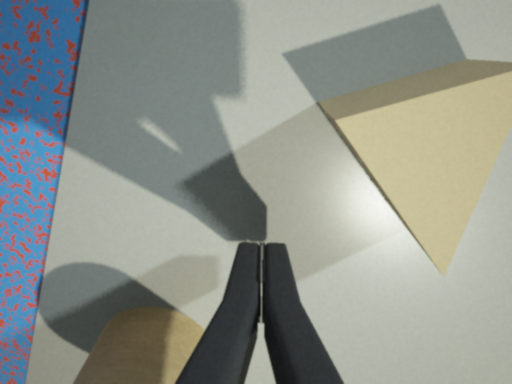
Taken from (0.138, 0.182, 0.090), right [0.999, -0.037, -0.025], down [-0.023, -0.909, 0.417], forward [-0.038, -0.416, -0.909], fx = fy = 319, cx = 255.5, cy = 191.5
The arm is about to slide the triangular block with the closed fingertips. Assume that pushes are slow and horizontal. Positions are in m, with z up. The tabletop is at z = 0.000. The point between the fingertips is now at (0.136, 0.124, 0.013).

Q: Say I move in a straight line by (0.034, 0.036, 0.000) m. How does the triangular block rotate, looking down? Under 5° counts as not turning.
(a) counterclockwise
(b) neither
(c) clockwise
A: c

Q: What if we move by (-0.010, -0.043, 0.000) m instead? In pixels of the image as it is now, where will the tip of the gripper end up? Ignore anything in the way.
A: (237, 363)
